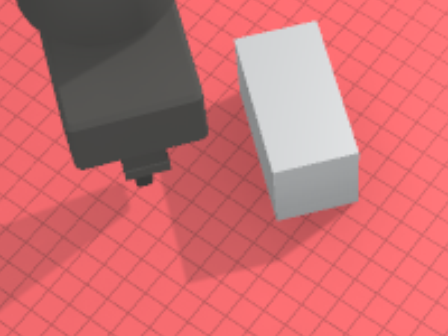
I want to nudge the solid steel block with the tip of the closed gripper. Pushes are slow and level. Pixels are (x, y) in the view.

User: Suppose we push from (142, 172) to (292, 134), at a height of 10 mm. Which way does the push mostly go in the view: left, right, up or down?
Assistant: right

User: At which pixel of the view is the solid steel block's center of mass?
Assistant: (296, 120)

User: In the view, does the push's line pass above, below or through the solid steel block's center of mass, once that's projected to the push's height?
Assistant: Through it

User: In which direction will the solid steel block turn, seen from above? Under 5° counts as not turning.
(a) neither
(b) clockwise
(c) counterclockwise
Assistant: a
